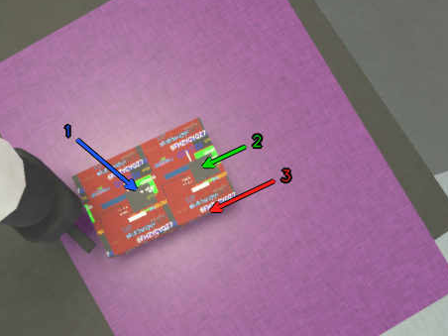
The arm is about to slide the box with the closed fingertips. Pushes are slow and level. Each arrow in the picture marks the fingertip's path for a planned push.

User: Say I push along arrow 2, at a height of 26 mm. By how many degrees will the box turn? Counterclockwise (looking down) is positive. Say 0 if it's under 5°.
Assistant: 0
